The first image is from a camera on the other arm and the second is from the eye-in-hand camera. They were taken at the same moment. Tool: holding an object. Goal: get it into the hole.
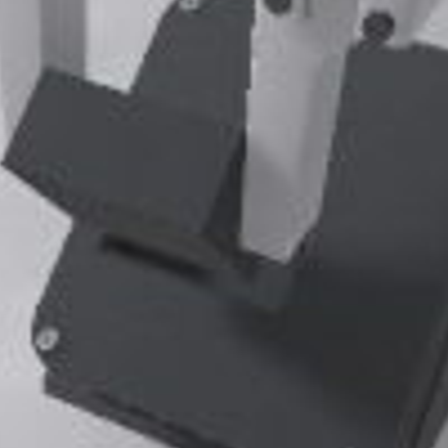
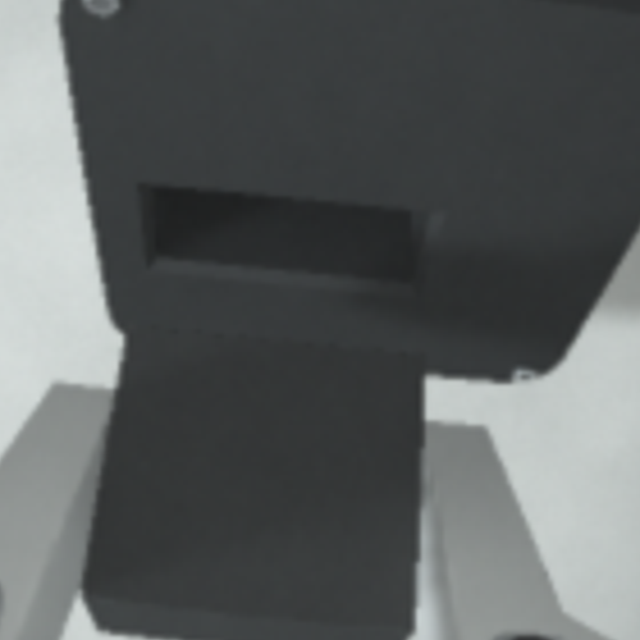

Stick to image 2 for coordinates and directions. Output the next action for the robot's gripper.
It's lined up and straight, so guide it straight in.
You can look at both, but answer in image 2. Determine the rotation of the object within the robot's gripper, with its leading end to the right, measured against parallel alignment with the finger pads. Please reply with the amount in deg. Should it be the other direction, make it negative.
0
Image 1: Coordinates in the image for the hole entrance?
(207, 233)
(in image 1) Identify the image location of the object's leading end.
(178, 205)
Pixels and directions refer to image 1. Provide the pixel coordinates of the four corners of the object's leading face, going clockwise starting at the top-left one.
(110, 131), (289, 191), (252, 285), (72, 219)
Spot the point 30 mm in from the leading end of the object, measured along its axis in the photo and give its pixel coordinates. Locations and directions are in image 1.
(128, 155)
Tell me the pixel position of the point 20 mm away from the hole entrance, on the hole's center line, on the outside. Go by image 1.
(179, 206)
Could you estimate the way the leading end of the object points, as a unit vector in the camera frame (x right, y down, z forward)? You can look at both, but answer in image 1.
[0.27, 0.35, 0.90]
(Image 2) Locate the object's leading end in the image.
(273, 372)
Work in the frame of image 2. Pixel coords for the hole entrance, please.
(286, 243)
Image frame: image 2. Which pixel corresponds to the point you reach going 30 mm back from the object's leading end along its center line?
(249, 596)
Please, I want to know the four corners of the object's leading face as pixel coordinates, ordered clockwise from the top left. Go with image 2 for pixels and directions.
(126, 323), (426, 354), (403, 415), (136, 387)
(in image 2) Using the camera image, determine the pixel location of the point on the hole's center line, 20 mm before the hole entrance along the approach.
(274, 371)
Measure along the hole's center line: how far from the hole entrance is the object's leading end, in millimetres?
20.2 mm
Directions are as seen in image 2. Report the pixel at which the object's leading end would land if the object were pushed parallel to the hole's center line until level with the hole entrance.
(286, 243)
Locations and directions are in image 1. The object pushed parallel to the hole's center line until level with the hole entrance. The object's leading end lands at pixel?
(207, 233)
